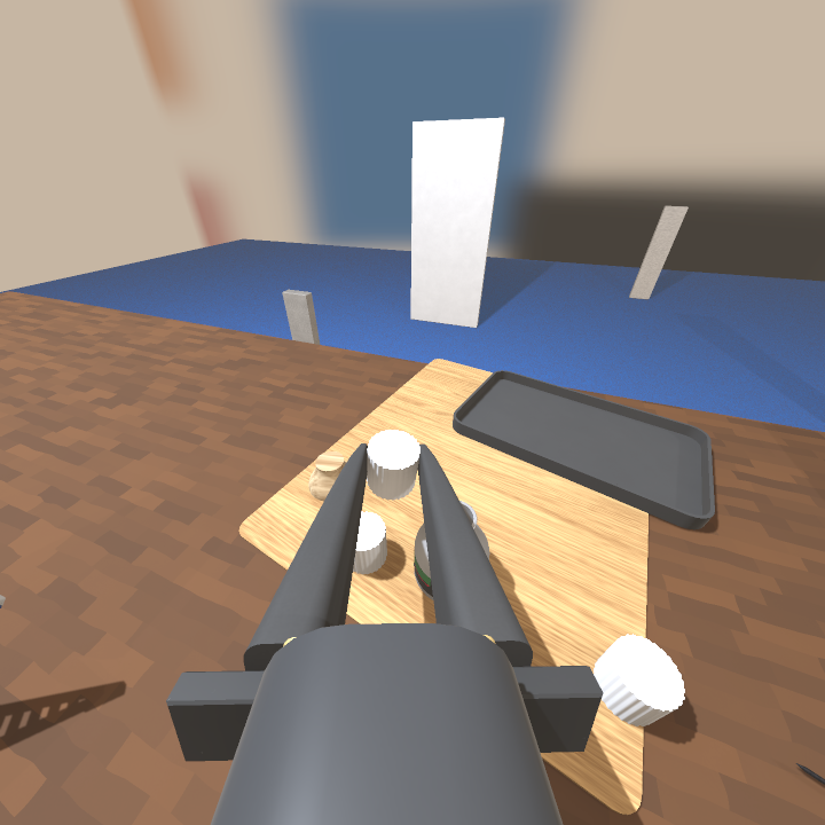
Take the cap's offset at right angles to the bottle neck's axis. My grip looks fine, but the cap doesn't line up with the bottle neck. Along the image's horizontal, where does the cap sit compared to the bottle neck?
To the left of it.

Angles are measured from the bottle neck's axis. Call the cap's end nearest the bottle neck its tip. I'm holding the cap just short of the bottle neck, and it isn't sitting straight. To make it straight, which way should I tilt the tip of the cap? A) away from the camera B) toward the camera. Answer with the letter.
B

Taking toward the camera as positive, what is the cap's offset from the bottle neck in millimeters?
-16.5 mm

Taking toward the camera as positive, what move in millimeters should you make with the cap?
16.5 mm

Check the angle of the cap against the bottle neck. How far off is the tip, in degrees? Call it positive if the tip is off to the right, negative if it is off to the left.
-5°
